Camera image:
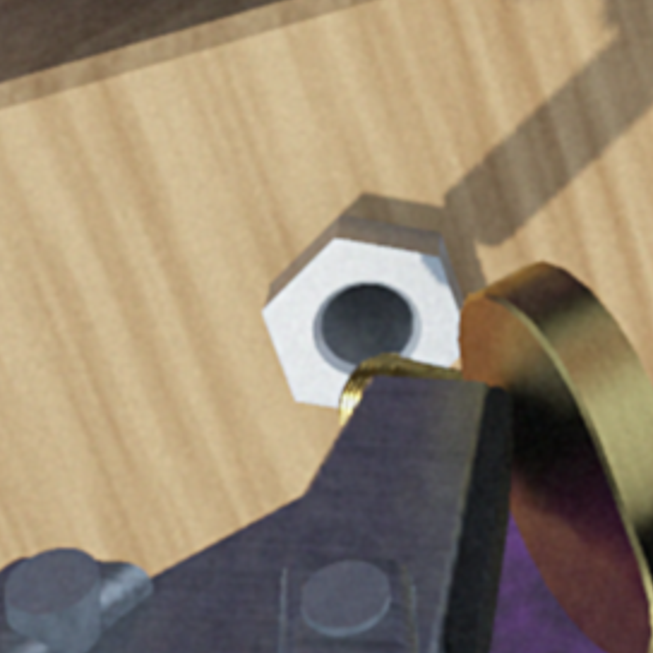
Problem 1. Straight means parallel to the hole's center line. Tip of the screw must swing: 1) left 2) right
2

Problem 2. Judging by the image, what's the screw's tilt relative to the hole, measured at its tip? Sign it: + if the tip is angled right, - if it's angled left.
-22°

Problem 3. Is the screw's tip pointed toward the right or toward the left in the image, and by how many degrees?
Toward the left, 22°

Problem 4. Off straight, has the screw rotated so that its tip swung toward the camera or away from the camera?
Away from the camera

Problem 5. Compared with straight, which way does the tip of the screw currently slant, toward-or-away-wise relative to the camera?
Away from the camera

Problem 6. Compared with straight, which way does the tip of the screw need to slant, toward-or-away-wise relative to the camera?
Toward the camera

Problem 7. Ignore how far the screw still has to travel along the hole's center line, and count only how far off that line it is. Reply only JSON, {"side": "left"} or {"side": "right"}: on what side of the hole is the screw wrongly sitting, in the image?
{"side": "right"}
